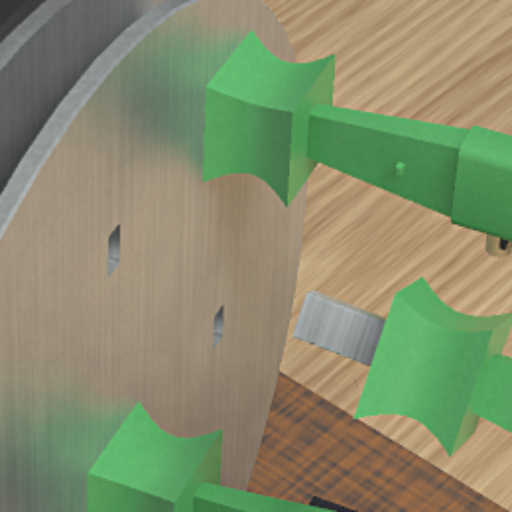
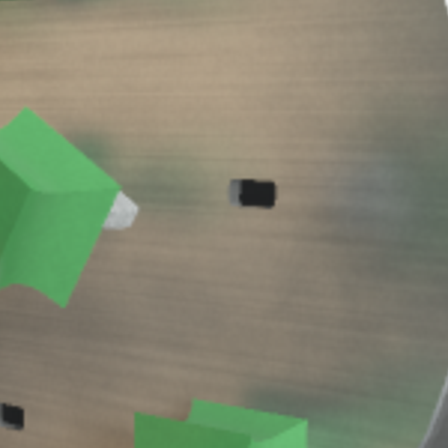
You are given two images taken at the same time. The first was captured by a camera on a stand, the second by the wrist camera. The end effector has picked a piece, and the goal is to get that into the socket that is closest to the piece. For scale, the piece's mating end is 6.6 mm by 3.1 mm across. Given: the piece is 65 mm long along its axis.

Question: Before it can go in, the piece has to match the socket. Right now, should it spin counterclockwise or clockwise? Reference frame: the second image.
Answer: counterclockwise
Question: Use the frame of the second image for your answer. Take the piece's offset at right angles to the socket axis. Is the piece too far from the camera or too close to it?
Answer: Too far from the camera, by 1.6 mm.
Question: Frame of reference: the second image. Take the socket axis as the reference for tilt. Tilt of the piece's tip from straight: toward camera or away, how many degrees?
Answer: Toward, 5°
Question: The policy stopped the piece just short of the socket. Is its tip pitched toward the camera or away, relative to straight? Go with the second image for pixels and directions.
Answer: Its tip is pitched toward the camera.
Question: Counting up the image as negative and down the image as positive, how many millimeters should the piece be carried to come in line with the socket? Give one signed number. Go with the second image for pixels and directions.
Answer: -0.8 mm
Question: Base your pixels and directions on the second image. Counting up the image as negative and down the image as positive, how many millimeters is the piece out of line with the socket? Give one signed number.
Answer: +0.8 mm
